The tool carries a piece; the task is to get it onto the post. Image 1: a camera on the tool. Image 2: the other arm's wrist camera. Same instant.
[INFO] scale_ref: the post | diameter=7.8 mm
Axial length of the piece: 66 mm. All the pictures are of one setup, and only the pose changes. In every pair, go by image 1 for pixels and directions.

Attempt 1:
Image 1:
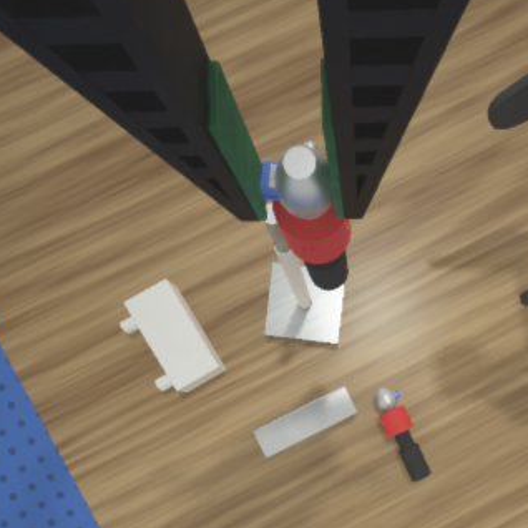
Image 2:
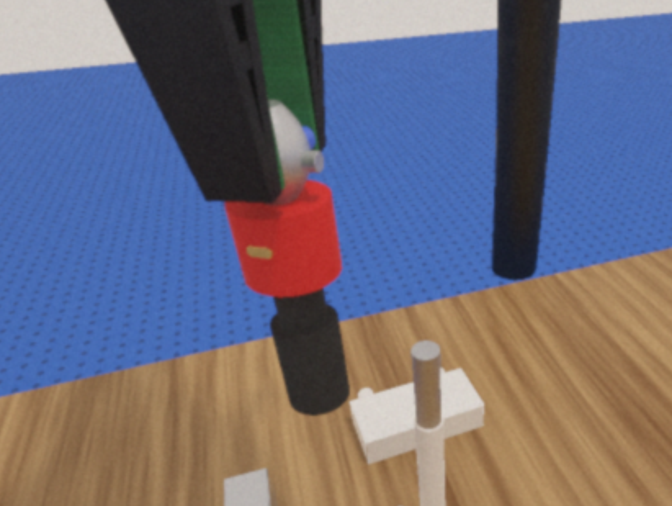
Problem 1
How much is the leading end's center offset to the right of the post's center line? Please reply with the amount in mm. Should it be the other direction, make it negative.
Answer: 14.9
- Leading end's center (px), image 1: (328, 271)

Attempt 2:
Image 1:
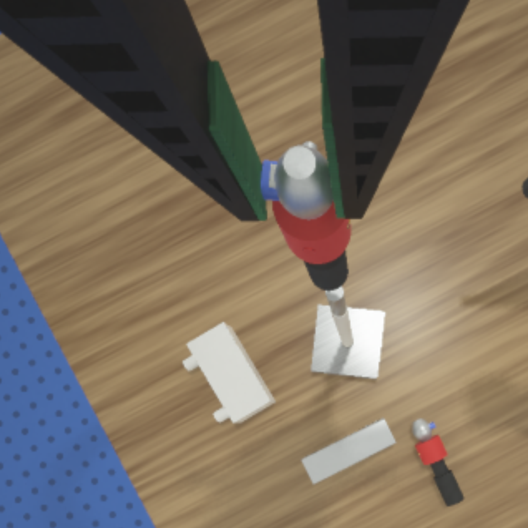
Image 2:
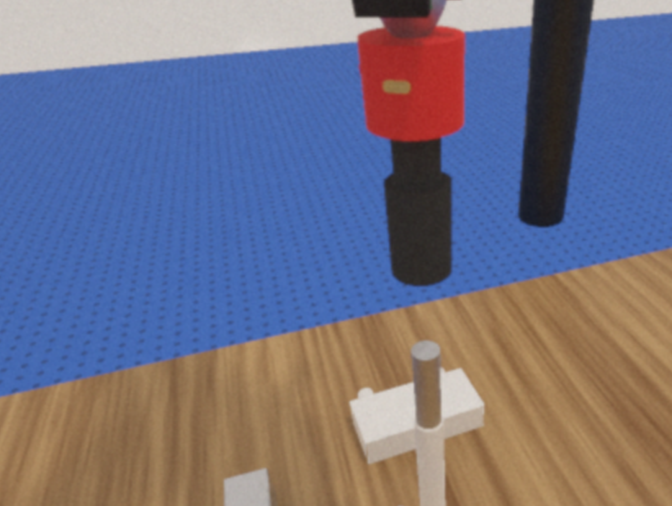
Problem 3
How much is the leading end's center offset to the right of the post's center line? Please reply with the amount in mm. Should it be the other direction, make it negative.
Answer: 0.0
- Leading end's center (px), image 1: (328, 271)

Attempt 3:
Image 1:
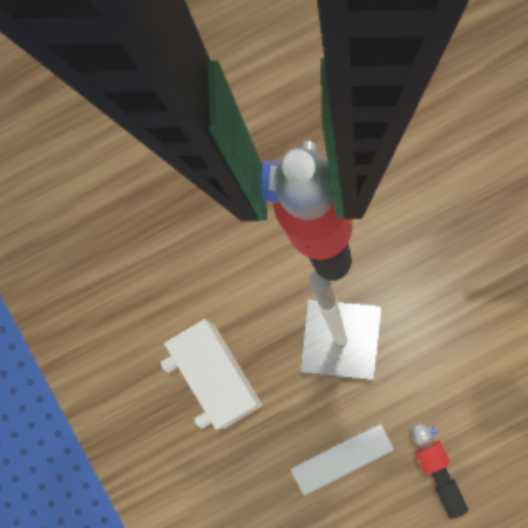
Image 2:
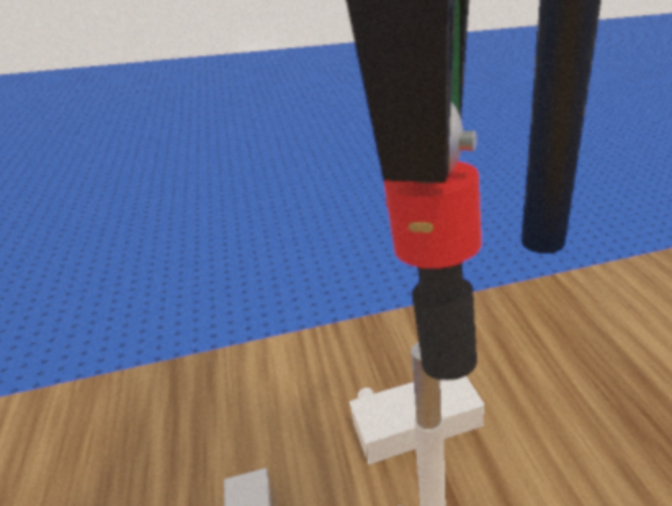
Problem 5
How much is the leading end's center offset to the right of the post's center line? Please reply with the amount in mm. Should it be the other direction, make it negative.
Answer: 6.6
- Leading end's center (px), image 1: (332, 260)

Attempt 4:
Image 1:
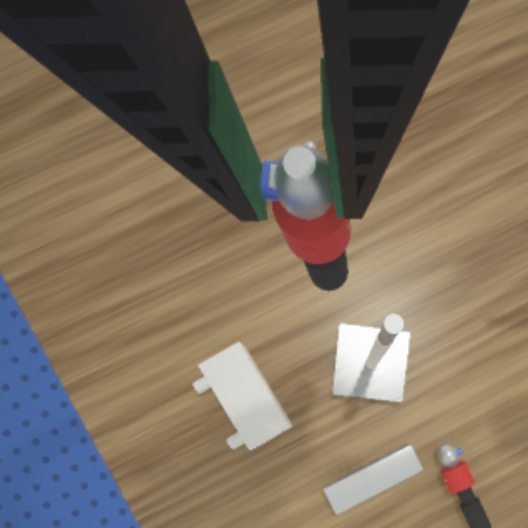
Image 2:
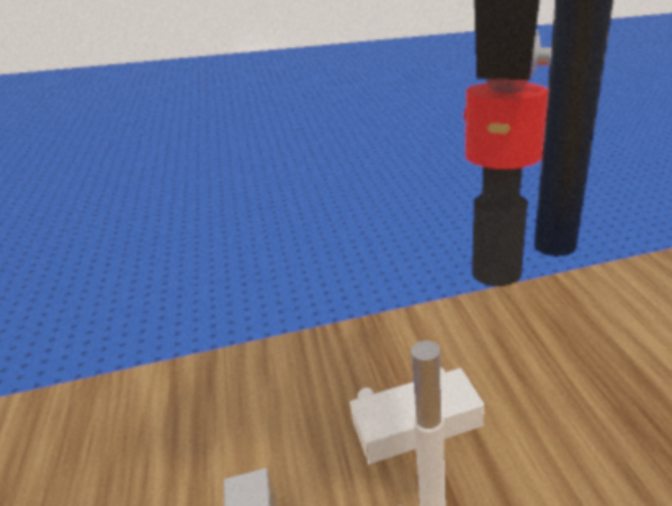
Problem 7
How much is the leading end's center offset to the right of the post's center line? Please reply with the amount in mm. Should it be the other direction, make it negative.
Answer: -28.3
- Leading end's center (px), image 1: (328, 271)

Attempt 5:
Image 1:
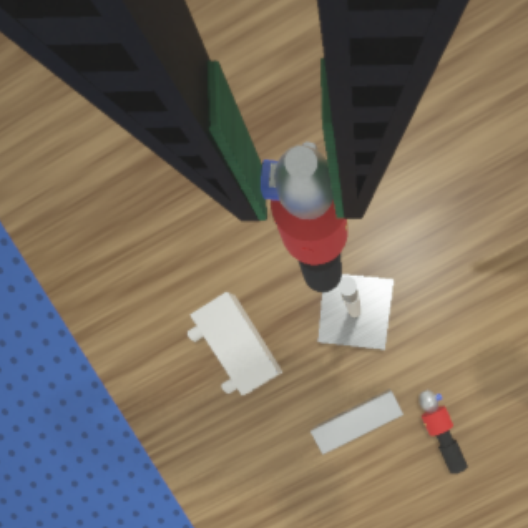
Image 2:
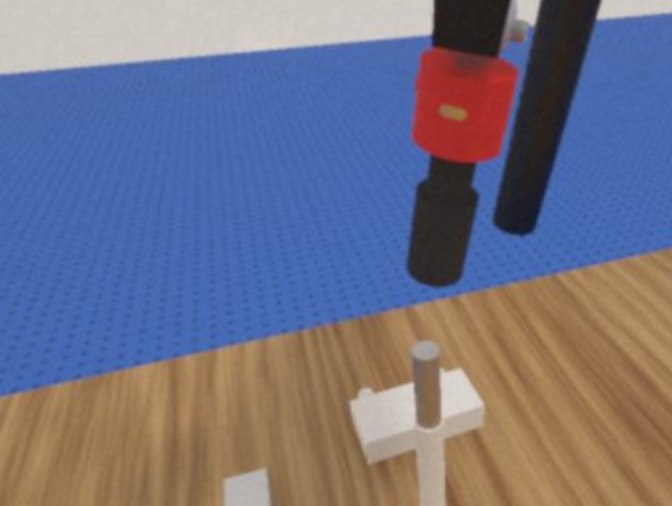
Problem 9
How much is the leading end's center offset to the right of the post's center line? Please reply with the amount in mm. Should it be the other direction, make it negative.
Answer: -8.4
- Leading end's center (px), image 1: (322, 273)

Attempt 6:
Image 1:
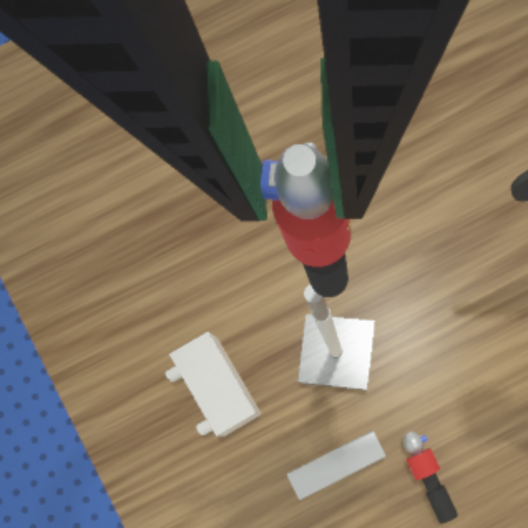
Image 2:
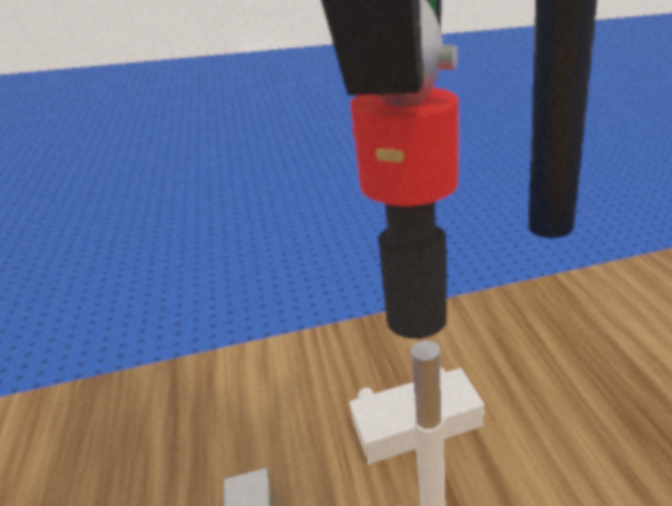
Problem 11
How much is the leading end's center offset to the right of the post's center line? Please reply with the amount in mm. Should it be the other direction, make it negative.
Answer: 7.5
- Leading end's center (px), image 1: (329, 278)
